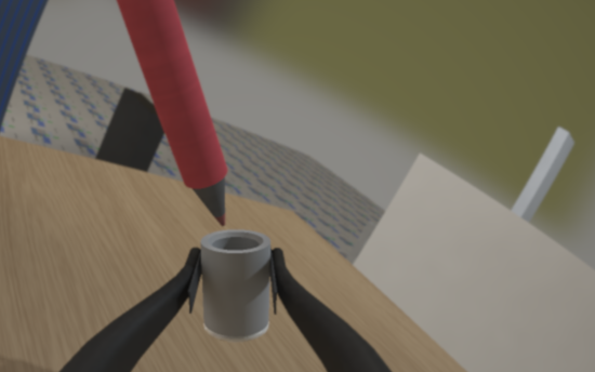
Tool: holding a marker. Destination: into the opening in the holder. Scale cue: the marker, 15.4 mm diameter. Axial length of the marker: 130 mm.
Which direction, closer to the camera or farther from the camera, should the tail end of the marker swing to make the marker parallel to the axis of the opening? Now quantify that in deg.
18° farther
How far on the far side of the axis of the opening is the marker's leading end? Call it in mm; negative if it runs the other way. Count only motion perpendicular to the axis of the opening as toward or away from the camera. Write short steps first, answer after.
Leading end at (223, 225), opening at (235, 240)
Gap along the axis ≈ 2.8 mm
Pushed straight in, it lands at (223, 232)
Its miss has a component of 8.2 px farther from the camera
Scale that way ≈ 0.93 px/mm
Offset = 8.2 / 0.93 = 8.8 mm
Answer: 8.8
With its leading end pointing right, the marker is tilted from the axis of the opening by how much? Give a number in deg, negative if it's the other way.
15
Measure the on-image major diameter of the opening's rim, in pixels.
47
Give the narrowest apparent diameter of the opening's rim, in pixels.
16
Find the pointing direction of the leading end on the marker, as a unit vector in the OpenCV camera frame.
[0.24, 0.76, 0.60]
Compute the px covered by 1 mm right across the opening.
2.9
